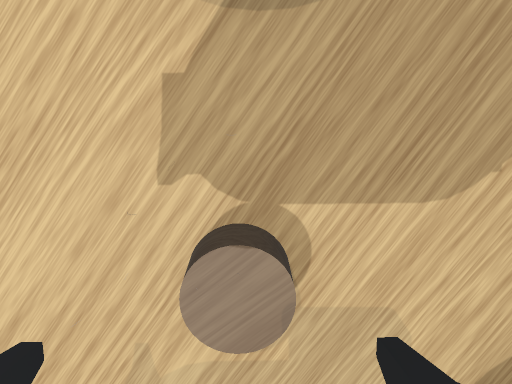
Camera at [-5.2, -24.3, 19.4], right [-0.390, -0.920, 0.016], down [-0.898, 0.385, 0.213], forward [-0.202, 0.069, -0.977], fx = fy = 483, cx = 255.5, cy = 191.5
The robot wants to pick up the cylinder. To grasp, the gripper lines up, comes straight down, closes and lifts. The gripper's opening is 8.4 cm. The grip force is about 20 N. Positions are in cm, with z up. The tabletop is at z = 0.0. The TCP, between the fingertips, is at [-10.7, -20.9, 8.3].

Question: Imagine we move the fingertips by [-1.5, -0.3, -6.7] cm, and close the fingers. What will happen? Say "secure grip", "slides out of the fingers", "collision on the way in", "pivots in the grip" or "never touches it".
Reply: secure grip

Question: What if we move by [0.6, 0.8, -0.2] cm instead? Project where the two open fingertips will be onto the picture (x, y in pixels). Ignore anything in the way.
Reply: [7, 339] and [337, 335]

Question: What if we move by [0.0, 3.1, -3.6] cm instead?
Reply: [4, 327] and [260, 324]

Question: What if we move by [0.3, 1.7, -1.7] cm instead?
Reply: [11, 332] and [304, 328]
